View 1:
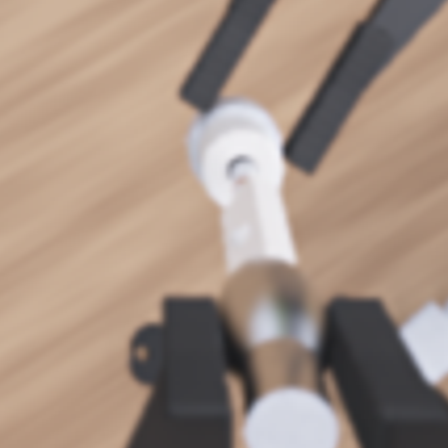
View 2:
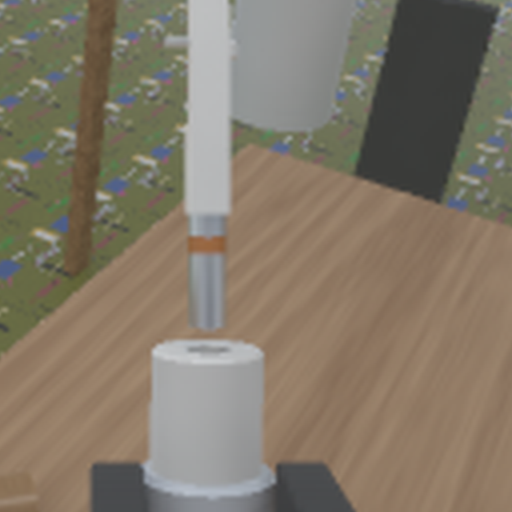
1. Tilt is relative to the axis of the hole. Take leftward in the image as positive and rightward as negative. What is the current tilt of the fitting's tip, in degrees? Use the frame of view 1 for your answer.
-2°
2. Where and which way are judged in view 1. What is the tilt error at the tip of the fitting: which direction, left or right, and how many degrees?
Right, 2°
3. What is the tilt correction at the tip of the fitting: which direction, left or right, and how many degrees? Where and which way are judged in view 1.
Left, 2°
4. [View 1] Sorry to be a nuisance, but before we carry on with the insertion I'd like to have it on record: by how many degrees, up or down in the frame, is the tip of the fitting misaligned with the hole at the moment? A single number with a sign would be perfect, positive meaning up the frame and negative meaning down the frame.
+3°
